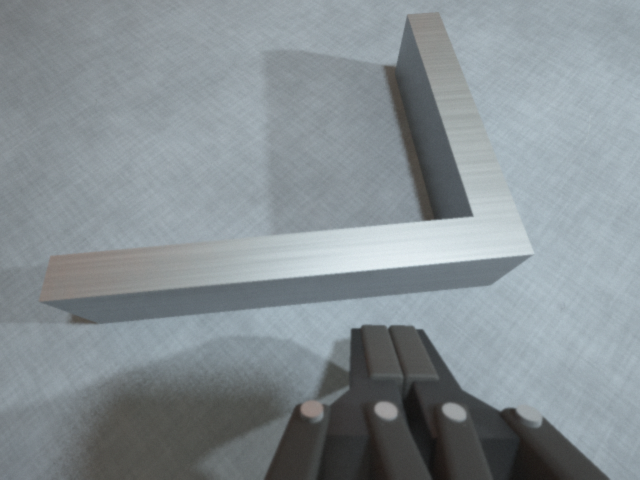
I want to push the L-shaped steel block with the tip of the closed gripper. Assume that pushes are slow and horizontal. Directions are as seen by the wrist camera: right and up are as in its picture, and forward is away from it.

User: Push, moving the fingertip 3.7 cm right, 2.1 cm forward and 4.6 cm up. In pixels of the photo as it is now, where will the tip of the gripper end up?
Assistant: (471, 212)

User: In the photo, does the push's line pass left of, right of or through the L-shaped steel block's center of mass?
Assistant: Right of it

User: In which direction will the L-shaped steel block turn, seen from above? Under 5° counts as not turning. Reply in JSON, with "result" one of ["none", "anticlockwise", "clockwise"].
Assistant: {"result": "anticlockwise"}
